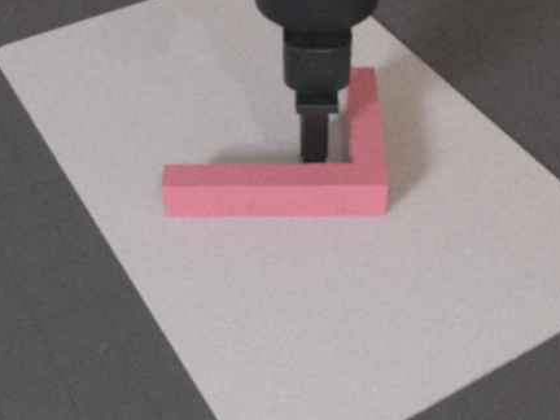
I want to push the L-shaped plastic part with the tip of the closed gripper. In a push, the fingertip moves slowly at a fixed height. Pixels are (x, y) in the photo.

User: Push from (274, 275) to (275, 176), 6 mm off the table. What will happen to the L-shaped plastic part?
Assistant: It slides, and turns clockwise by about 20° (seen from above).
